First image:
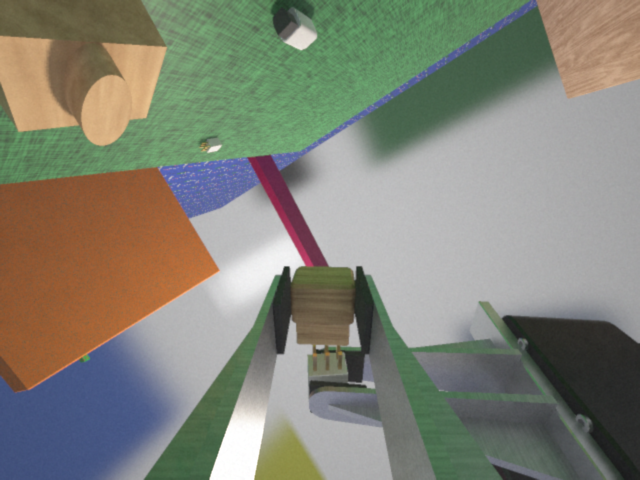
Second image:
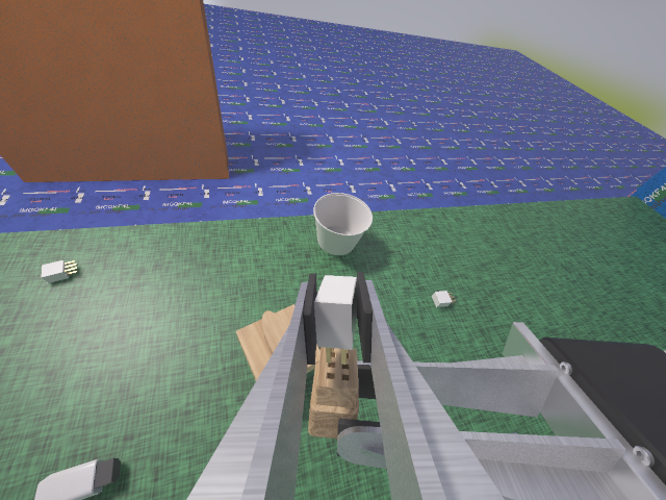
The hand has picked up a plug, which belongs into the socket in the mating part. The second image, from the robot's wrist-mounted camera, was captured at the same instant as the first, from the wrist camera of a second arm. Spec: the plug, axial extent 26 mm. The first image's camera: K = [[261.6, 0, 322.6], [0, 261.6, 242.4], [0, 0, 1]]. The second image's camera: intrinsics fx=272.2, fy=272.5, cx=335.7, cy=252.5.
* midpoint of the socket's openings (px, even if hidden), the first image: [323, 333]
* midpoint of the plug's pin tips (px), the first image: [326, 349]
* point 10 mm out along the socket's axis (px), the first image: [323, 354]
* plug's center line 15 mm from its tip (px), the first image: [326, 374]
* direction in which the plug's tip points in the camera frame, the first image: [0.00, -0.91, -0.42]
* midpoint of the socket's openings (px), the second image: [338, 364]
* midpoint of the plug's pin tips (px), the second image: [338, 350]
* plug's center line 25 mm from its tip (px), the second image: [337, 289]
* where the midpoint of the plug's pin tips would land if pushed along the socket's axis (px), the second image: [336, 367]
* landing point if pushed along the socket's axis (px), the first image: [327, 332]

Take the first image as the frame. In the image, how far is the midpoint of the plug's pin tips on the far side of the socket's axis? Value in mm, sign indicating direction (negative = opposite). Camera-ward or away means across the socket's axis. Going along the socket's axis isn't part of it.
0.6

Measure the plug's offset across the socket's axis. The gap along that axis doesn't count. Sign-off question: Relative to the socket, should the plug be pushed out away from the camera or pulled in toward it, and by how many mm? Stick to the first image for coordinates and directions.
In toward the camera, 0.6 mm

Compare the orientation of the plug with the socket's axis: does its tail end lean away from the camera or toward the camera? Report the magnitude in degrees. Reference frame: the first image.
away, 7°

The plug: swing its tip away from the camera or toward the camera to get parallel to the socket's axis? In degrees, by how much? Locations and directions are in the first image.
away, 7°

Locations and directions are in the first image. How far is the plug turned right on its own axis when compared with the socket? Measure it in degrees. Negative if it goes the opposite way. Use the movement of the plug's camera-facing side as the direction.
7

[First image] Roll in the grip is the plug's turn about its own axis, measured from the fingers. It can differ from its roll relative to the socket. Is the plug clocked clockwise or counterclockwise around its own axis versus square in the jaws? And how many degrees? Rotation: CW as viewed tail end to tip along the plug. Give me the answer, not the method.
clockwise, 10°

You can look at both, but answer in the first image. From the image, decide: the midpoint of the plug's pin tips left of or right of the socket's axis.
right

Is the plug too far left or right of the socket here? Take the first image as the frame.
right
